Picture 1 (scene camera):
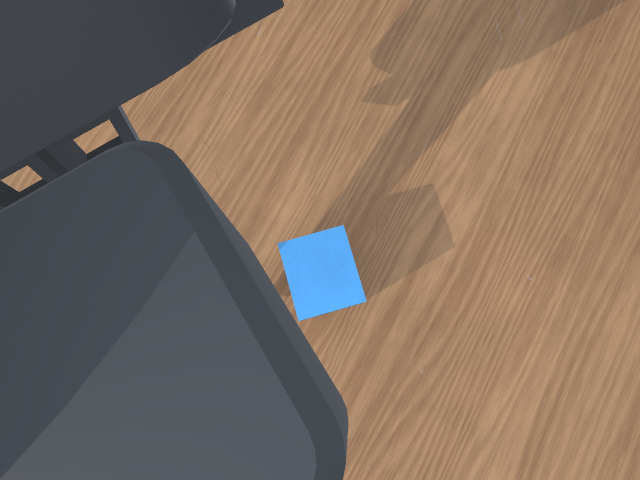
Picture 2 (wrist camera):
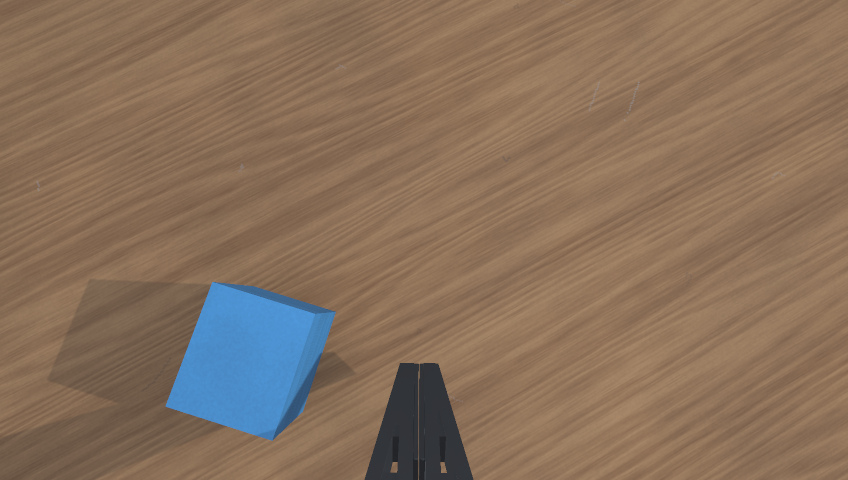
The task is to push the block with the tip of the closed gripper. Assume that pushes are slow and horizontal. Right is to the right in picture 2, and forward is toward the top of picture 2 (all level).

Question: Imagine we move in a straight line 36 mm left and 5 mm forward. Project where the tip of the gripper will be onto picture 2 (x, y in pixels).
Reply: (287, 356)

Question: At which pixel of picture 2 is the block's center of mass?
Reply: (261, 352)

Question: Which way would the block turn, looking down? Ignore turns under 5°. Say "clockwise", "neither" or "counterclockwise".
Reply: neither
